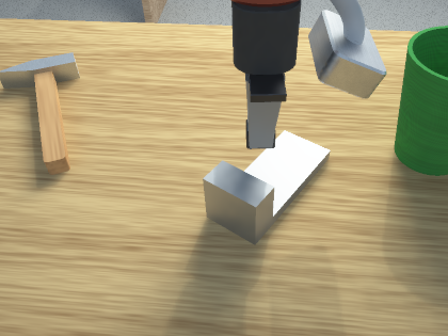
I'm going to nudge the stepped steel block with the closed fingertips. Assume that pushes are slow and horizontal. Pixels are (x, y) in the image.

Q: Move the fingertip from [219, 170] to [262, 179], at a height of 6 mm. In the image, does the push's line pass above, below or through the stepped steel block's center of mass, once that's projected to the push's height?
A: Above it

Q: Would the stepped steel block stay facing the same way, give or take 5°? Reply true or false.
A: false
